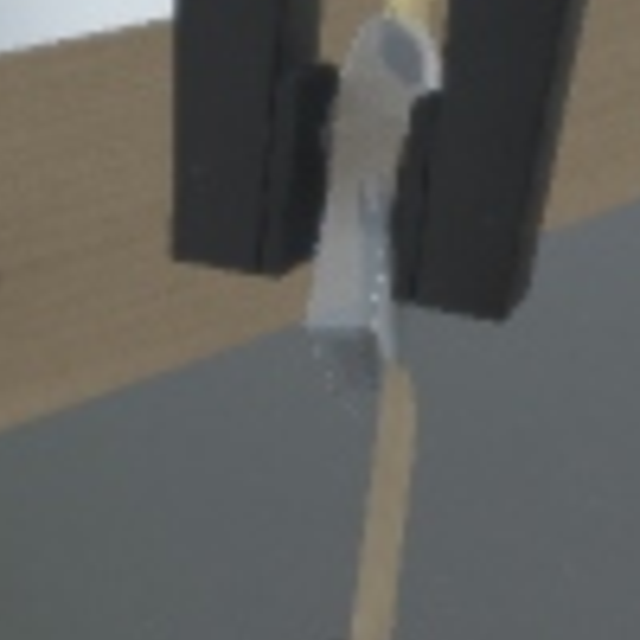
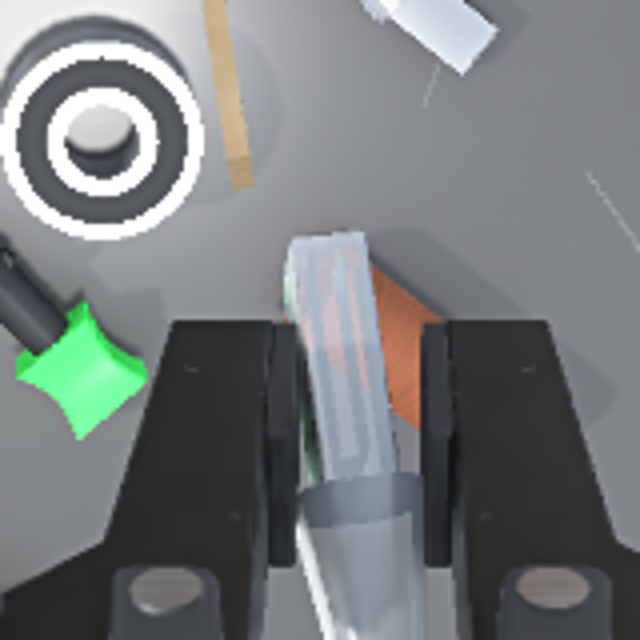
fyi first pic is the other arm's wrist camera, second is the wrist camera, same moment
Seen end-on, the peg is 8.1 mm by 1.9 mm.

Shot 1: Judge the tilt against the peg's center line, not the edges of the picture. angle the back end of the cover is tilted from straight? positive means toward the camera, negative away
+4.5°
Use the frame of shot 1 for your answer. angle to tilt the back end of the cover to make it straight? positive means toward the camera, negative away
-4.5°
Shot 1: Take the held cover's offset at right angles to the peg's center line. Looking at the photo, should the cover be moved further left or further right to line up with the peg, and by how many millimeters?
Further right, 5 mm
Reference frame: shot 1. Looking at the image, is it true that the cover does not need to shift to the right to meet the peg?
No
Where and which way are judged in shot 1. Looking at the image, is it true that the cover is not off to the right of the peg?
Yes
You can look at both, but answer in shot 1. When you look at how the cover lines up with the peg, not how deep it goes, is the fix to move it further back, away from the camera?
No
